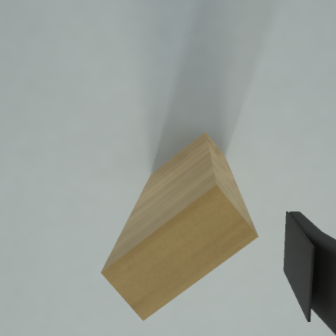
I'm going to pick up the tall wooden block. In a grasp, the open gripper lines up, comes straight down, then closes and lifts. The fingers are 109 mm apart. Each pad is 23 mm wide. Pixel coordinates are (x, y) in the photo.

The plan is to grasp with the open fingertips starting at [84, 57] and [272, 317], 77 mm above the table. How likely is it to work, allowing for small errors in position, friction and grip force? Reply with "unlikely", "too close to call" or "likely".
likely
